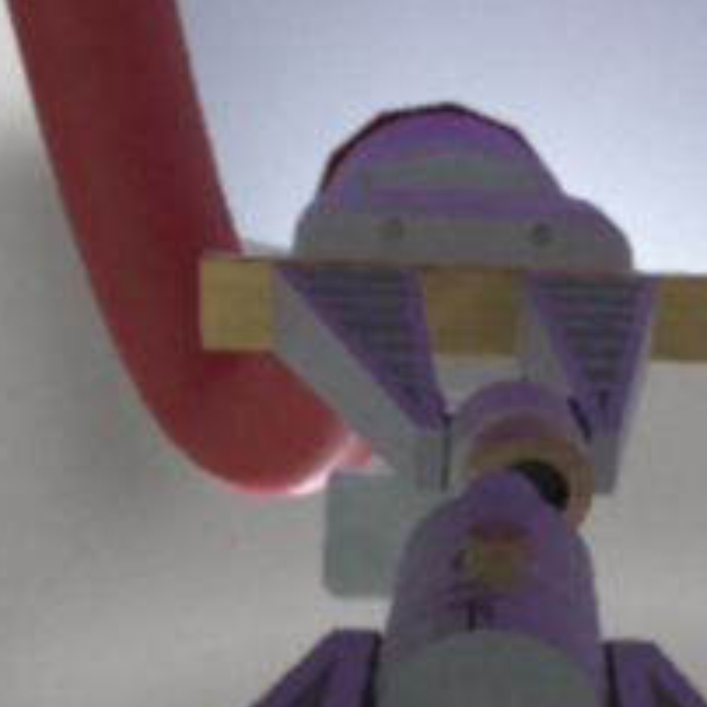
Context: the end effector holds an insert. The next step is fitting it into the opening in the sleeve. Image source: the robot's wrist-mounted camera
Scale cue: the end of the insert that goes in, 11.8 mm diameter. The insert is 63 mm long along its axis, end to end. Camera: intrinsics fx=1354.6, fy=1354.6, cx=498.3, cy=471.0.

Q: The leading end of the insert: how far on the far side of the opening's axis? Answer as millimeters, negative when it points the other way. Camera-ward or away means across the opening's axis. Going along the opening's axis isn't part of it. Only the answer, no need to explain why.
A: -4.3

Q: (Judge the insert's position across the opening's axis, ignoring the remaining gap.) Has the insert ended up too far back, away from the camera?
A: No

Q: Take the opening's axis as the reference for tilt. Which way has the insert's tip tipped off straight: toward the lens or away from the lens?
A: Away from the lens, by 3°.

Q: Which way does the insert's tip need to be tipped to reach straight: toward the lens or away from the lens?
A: Toward the lens, by 3°.

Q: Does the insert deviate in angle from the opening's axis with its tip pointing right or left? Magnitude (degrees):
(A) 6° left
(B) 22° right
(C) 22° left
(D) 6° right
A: D

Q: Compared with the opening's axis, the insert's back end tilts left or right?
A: left
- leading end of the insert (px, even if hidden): (498, 507)
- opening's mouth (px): (530, 495)
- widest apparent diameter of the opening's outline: 79 px
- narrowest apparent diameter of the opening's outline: 73 px
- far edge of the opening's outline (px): (541, 529)
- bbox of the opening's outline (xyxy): [491, 458, 569, 531]
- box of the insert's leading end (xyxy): [459, 470, 537, 543]
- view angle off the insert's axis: 21°
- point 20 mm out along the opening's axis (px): (549, 549)
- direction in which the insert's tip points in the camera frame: [0.01, -0.33, 0.94]
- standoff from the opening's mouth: 10.7 mm
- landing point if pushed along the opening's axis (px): (490, 480)
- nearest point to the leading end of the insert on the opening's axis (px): (540, 522)
